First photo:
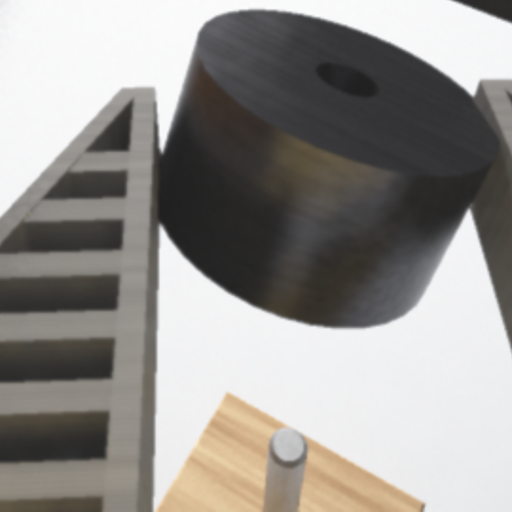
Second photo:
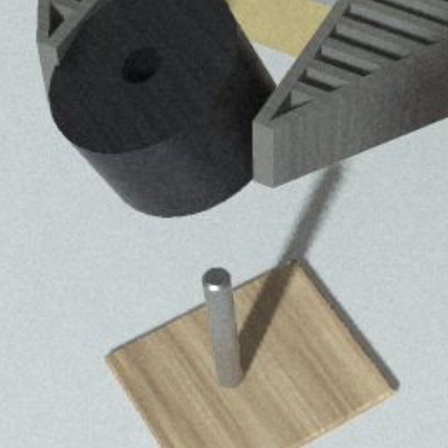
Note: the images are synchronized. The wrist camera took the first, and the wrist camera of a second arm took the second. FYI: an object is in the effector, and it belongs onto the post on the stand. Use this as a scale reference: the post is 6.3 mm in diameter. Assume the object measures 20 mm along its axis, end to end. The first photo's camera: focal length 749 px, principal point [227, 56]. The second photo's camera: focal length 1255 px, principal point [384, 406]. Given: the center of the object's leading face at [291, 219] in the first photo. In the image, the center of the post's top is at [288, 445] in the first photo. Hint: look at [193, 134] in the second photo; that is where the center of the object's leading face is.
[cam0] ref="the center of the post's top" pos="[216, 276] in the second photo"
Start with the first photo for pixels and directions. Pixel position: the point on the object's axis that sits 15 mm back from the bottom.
[332, 115]
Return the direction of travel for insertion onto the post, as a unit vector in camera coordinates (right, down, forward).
[-0.01, 0.78, 0.62]
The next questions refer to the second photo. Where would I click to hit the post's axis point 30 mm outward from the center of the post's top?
[203, 188]
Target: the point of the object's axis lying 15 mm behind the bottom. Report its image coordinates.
[154, 83]
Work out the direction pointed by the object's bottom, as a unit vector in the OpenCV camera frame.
[0.31, 0.40, 0.87]
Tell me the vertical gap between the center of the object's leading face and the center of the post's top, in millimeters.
50.8 mm
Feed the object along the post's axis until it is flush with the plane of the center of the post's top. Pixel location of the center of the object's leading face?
[216, 294]
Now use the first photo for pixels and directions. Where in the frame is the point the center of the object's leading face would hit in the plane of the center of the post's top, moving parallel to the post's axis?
[272, 420]
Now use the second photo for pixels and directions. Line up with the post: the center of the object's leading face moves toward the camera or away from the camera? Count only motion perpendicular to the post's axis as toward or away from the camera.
away
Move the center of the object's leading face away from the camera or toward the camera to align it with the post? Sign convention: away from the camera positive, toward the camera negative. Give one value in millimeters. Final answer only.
4.5
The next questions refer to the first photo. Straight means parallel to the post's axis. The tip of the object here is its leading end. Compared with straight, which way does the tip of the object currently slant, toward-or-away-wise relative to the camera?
Toward the camera
